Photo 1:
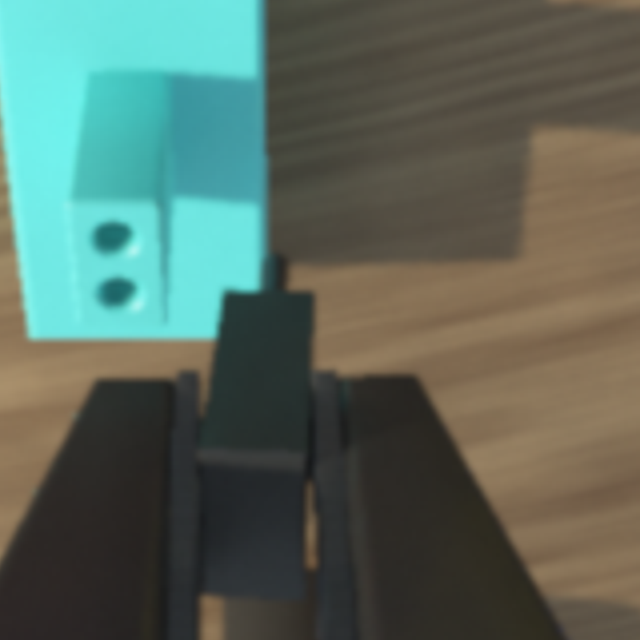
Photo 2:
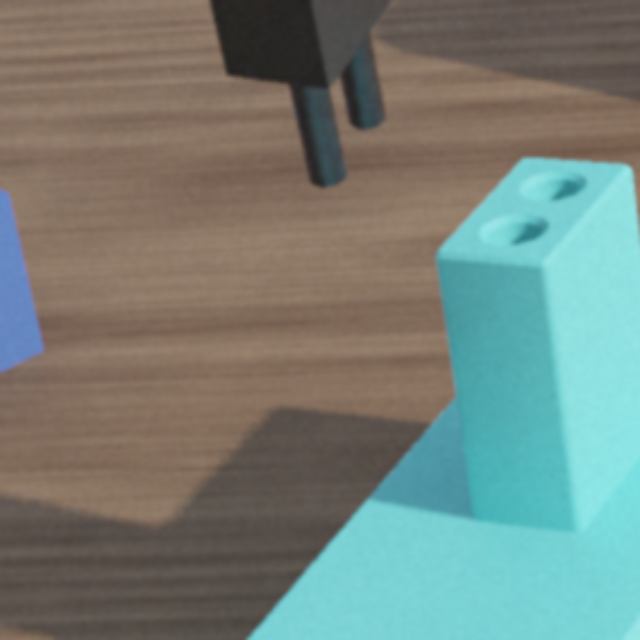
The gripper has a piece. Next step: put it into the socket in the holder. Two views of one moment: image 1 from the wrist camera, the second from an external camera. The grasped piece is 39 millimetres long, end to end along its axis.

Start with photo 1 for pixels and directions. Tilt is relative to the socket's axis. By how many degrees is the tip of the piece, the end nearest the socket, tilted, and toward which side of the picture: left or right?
4° to the right
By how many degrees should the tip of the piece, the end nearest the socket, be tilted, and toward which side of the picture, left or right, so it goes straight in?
4° to the left
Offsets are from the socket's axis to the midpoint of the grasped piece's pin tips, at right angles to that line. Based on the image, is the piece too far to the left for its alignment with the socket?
No
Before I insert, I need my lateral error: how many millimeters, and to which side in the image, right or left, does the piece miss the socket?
16.8 mm, right
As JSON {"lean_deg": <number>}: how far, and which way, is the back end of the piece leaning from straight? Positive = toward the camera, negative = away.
{"lean_deg": 11}
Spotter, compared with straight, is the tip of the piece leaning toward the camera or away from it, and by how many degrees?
Away from the camera, 11°
